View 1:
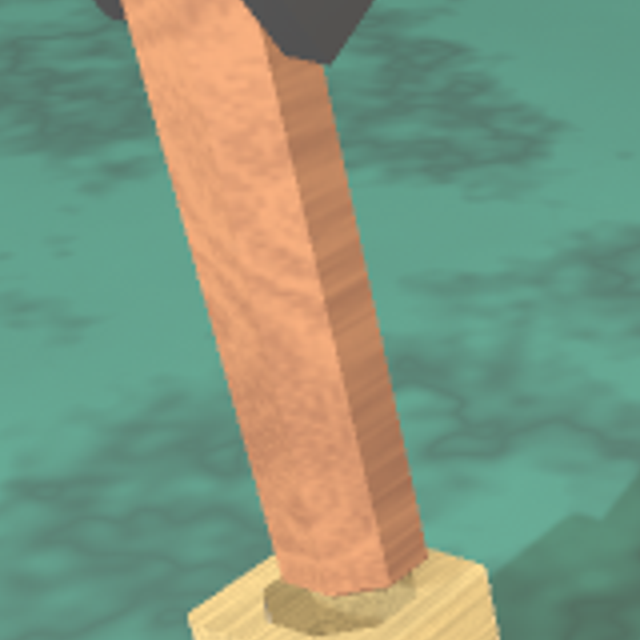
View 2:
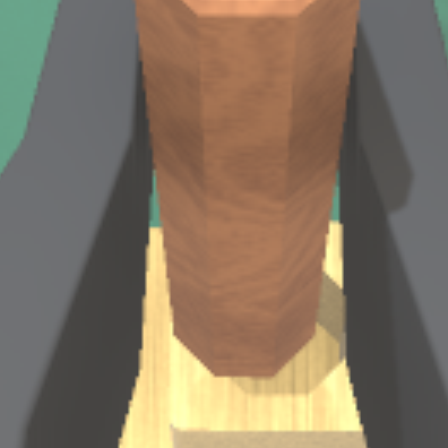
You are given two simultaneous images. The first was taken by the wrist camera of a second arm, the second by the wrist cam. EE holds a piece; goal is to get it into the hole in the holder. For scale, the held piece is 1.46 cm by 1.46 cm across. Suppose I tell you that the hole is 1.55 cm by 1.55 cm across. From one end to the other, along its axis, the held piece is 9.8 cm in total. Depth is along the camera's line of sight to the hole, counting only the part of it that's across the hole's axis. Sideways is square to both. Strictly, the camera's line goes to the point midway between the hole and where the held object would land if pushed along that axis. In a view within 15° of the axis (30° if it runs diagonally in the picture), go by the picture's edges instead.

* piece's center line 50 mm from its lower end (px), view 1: (236, 77)
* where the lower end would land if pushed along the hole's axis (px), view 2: (244, 322)

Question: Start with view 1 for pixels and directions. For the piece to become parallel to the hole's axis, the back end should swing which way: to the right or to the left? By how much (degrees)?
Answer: 0°

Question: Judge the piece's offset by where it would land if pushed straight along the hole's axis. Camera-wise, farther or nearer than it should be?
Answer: Nearer

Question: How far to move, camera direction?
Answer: 2.7 mm away from the camera.
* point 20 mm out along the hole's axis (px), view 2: (280, 273)
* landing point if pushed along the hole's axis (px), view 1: (365, 601)
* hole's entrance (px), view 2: (277, 324)
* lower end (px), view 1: (355, 560)
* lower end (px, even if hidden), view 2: (244, 310)

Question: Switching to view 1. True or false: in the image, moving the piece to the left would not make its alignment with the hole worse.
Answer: True

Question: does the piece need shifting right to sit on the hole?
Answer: no
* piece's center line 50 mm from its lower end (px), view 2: (245, 155)
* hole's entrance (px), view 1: (340, 592)

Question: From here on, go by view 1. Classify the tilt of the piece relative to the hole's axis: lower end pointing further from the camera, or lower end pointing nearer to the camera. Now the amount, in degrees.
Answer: 0°
